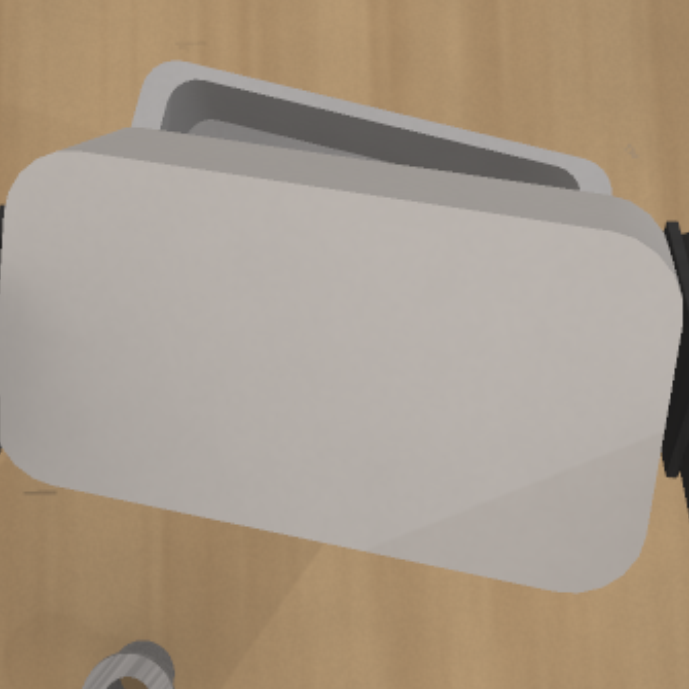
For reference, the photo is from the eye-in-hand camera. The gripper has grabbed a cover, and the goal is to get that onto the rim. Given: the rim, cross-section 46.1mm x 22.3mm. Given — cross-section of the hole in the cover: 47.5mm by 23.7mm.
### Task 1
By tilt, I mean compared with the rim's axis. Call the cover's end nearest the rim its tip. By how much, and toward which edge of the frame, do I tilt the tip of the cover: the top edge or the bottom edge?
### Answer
17° toward the bottom edge
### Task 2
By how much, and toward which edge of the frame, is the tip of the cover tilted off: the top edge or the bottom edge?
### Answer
17° toward the top edge
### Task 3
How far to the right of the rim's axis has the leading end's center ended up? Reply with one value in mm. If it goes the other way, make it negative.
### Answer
-1.0
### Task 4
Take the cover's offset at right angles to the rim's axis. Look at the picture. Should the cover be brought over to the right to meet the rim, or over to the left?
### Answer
right
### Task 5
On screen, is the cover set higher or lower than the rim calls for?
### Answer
lower
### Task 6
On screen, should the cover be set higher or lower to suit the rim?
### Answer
higher
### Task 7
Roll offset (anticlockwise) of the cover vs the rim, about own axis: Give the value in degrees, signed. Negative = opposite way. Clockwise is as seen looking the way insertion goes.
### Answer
6
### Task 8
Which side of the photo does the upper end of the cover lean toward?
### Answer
The left.
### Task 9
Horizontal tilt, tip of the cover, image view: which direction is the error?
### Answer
Right
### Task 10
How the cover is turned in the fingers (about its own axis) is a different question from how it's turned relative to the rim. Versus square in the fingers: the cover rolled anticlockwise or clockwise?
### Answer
Clockwise
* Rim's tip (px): (354, 221)
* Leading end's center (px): (348, 315)
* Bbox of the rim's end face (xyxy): [90, 53, 618, 397]
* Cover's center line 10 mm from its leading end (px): (325, 347)
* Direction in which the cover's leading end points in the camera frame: [0.24, -0.16, 0.96]
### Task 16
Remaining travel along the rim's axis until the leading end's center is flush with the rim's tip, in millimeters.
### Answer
Hard to tell when looking along the axis: probably 1 to 14 mm. A look from the side would settle it.
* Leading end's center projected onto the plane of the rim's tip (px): (344, 319)
